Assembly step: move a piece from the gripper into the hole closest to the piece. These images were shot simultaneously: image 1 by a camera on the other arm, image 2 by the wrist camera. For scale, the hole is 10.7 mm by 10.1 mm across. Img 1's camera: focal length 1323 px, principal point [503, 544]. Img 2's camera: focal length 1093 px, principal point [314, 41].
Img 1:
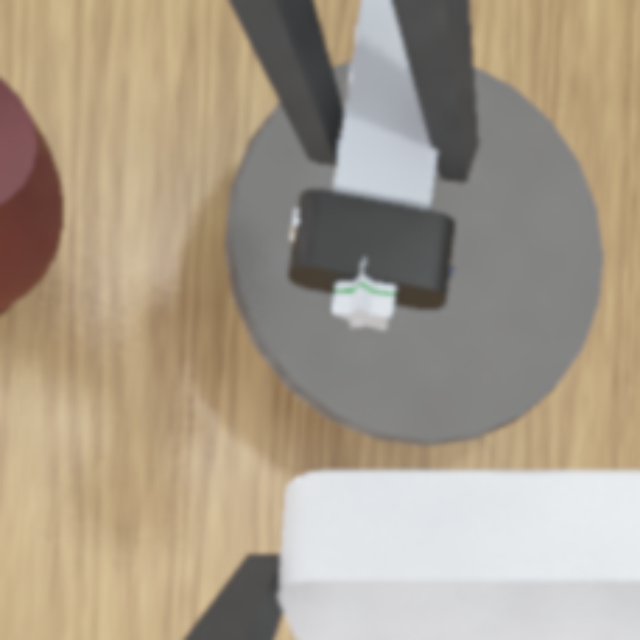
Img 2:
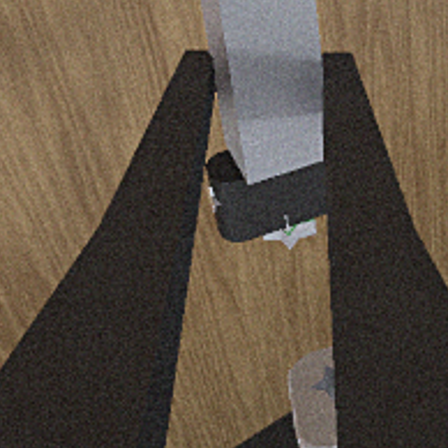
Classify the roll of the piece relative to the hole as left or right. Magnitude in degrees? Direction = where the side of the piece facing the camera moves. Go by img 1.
right, 13°
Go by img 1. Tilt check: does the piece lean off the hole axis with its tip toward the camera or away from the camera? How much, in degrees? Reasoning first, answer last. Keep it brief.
Tip at [363, 319]
30 mm back along its center line: [387, 147]
If it were straight, that would be at [371, 165]
The difference has a component of 21.9 px toward the camera
At about 4.07 px/mm, that's 21.9 / 4.07 = 5.4 mm
Its tail end leans asin(5.4 / 30) = 10° that way, so its tip points away from the camera
Answer: away, 10°
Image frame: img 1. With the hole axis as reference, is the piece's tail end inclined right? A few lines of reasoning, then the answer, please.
Tip at [363, 319]
30 mm back along its center line: [387, 147]
If it were straight, that would be at [371, 165]
The difference has a component of 14.8 px right
At about 6.14 px/mm, that's 14.8 / 6.14 = 2.4 mm
Its tail end leans asin(2.4 / 30) = 5° that way, so its tip points left
Answer: yes
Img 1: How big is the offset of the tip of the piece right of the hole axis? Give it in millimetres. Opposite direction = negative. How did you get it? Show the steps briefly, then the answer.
Tip at [363, 319], hole at [362, 522]
Gap along the axis ≈ 35.0 mm
Pushed straight in, it lands at [353, 521]
Its miss has a component of 8.9 px left
Scale that way ≈ 6.89 px/mm
Offset = 8.9 / 6.89 = 1.3 mm
Answer: -1.3
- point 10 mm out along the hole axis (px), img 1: [365, 461]
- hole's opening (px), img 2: [337, 381]
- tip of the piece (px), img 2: [289, 231]
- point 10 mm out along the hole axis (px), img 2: [326, 339]
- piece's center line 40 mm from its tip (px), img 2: [262, 43]
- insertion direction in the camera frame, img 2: [0.22, 0.90, 0.38]
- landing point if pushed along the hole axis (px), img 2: [331, 383]
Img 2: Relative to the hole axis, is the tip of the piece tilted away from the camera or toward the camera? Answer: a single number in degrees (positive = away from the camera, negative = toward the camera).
10
